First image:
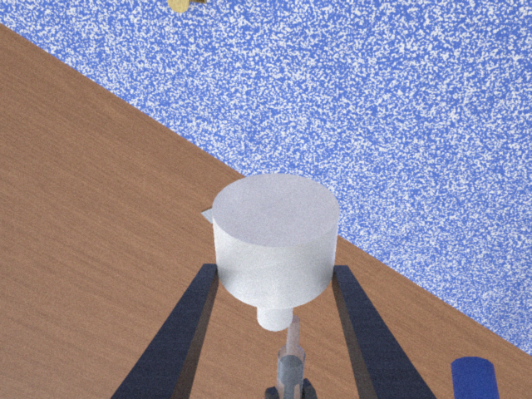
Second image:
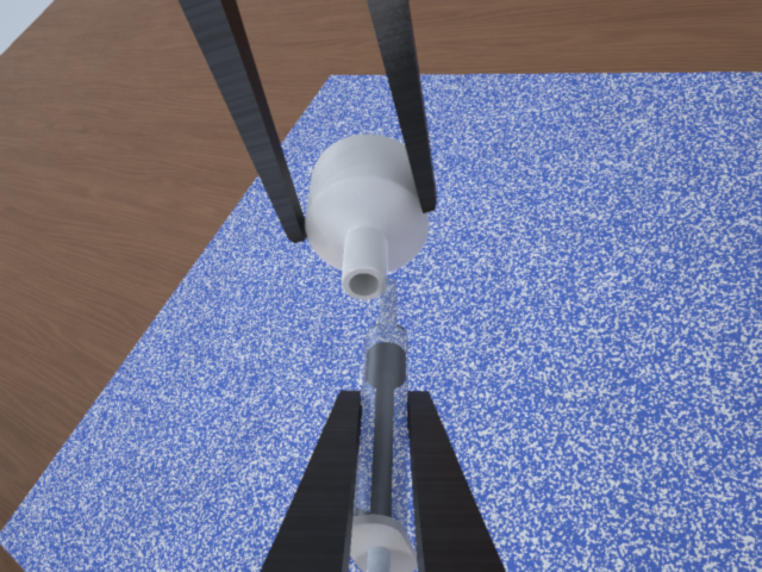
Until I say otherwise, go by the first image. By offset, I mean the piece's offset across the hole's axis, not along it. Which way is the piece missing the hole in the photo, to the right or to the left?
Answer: It's missing it to the right.
